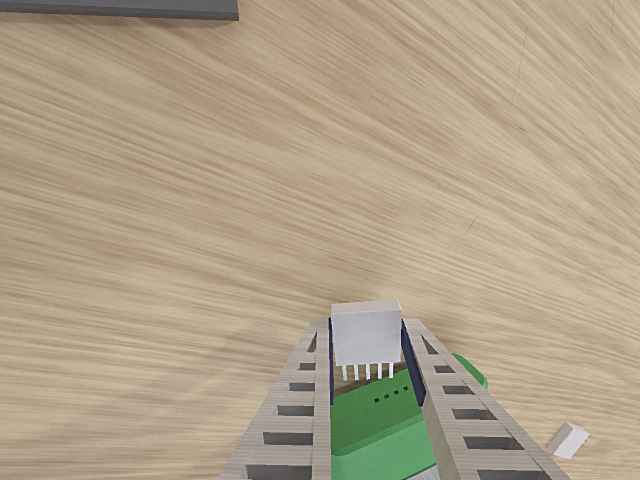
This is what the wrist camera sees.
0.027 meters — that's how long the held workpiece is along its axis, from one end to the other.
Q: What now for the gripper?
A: Swing the held workpiece's tail end 4 degrees left and 3 degrees away from the camera, pivoting on its leading end. Roll it 19 degrees counterclockwise, as seen from its tail end. Shift the held workpiece 8.1 mm right and 3.8 mm away from the camera. Then push it straight in.
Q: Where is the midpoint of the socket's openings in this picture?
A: (395, 391)
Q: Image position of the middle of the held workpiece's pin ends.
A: (368, 377)
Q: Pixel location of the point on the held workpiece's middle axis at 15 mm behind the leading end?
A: (366, 340)
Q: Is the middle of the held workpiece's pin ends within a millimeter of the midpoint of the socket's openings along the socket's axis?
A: no
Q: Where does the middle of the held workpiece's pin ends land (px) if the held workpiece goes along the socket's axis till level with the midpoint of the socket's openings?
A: (371, 403)
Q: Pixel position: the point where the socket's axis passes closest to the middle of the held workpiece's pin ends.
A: (393, 366)
